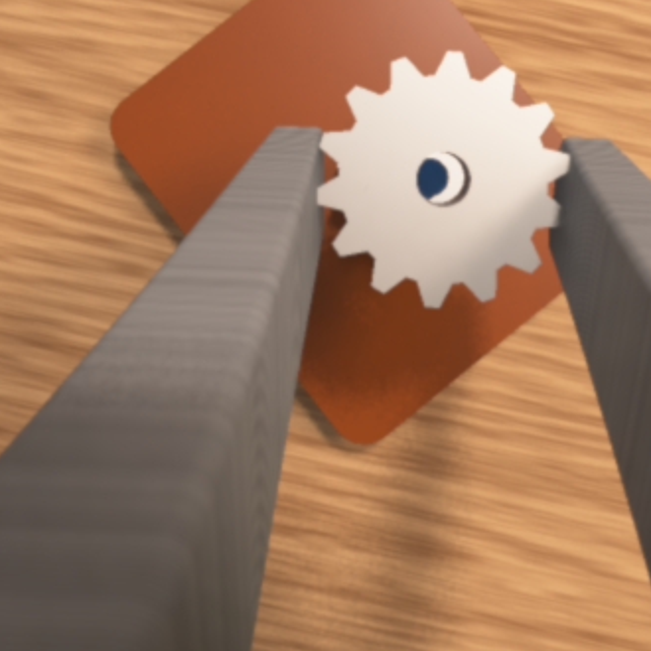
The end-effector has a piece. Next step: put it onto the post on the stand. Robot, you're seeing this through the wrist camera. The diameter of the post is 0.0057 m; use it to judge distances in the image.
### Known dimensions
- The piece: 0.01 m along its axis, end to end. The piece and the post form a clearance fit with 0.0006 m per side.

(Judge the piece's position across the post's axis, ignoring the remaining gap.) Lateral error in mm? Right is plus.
1.0 mm

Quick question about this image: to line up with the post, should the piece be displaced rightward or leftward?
It should be displaced leftward.

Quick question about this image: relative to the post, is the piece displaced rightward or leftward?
It's displaced rightward.

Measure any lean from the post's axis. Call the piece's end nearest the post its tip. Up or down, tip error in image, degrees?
Up 4°
